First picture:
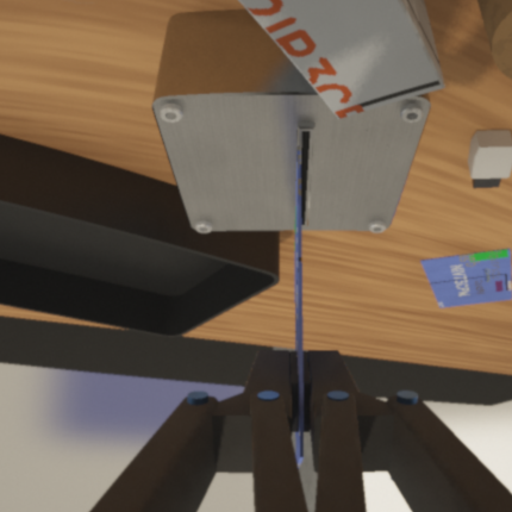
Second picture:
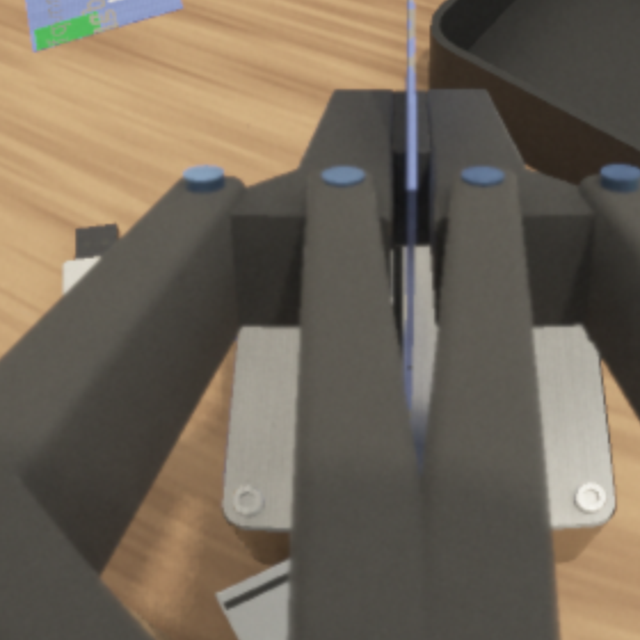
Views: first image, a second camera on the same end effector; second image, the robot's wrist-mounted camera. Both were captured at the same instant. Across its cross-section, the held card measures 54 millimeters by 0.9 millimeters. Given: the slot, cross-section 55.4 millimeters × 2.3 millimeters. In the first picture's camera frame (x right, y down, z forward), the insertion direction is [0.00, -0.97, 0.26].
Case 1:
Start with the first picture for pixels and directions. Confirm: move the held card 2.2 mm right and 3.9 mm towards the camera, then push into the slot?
Yes. It's already straight, so go ahead.
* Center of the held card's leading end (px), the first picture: (297, 195)
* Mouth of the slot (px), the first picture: (303, 184)
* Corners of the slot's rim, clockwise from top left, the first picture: (302, 131), (310, 131), (304, 225), (298, 225)
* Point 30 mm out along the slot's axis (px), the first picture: (305, 268)
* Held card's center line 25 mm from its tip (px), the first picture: (297, 264)
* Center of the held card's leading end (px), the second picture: (408, 317)
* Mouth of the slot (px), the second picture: (398, 338)
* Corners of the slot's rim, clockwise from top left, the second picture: (392, 226), (403, 226), (404, 465), (392, 465)
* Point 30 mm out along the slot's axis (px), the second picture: (397, 267)
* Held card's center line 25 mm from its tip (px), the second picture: (408, 257)
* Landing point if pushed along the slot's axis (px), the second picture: (408, 321)
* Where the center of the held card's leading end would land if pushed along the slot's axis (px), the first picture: (297, 190)
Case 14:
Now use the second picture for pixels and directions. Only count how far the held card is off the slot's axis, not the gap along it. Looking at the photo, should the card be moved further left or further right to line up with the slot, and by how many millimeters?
Further left, 2.1 mm
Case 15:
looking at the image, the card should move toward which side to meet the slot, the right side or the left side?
the left side
